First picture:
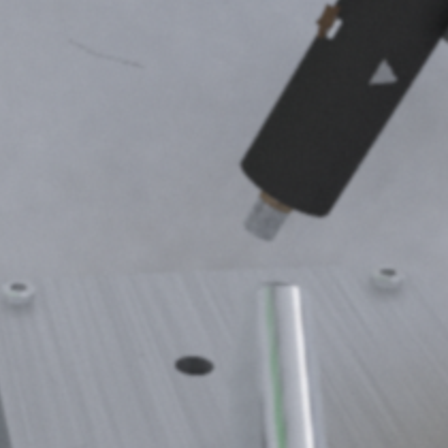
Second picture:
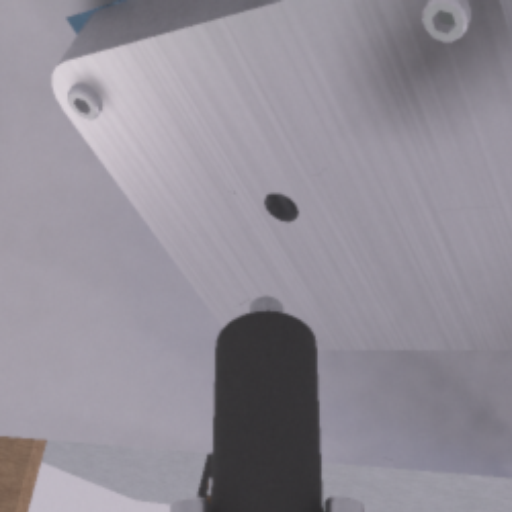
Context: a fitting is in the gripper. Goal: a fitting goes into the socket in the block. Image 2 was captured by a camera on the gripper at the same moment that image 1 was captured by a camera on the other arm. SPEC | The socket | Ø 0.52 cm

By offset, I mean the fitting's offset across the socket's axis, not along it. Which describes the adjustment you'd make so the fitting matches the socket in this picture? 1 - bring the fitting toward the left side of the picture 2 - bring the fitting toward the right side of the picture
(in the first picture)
1

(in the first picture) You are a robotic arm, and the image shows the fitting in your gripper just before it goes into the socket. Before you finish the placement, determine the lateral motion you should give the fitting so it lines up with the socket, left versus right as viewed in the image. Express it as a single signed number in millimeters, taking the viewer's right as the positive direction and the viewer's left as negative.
-6 mm

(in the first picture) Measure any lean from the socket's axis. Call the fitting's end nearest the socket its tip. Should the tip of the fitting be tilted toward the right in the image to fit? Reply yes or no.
yes

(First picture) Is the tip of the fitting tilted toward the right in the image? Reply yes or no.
no

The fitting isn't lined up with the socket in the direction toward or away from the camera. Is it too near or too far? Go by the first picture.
Too far
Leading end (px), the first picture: (257, 231)
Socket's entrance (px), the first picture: (194, 365)
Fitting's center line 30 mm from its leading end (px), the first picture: (389, 18)
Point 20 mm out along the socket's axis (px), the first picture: (206, 225)
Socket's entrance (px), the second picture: (281, 207)
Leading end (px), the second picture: (266, 308)
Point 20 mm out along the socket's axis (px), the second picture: (223, 320)
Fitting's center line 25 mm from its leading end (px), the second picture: (266, 468)
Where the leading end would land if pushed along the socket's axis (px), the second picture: (320, 200)
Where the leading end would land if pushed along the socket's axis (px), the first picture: (243, 361)

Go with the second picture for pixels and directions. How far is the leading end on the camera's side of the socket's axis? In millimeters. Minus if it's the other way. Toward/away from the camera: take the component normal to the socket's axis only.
5

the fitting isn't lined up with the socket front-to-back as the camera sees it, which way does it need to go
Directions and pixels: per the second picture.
back, away from the camera
